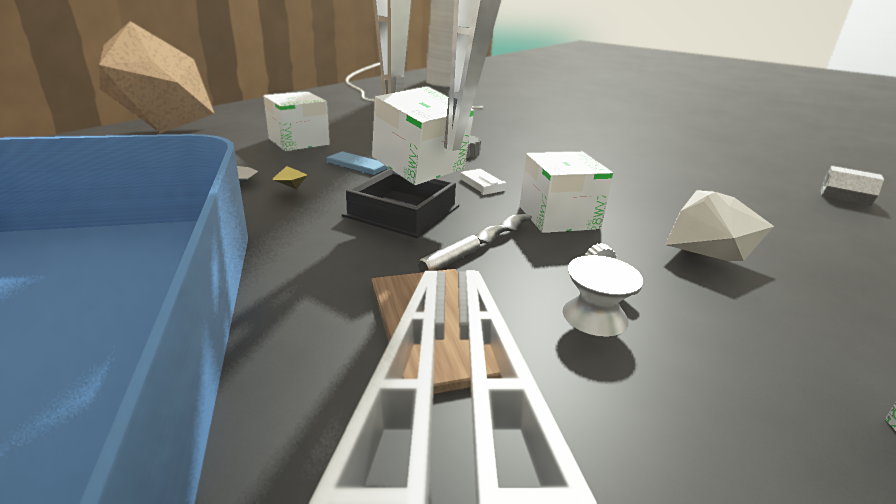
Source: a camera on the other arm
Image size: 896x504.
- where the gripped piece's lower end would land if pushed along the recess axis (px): x=417, y=189

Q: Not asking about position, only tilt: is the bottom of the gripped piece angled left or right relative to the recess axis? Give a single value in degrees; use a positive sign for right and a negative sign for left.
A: -4

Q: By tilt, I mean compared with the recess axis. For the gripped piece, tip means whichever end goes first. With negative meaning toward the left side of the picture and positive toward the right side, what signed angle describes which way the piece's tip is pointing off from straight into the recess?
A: -4°
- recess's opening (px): x=402, y=186
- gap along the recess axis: 0.015 m
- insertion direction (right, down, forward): [-0.05, 0.88, 0.48]

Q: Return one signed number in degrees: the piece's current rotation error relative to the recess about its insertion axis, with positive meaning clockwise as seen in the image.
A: 18

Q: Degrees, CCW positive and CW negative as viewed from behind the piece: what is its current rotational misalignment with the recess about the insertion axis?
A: -18°

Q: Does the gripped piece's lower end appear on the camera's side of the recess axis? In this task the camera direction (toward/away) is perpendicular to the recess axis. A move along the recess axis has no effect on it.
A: yes
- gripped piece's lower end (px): x=418, y=162
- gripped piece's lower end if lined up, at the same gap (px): x=402, y=159

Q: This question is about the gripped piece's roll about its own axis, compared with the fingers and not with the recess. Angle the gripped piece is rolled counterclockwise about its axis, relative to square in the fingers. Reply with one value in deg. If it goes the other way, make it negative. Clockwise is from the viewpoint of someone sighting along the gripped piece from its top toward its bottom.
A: 0

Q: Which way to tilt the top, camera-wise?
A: Away from the camera.

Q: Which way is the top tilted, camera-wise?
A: Toward the camera.
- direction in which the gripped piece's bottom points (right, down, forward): [-0.13, 0.80, 0.58]
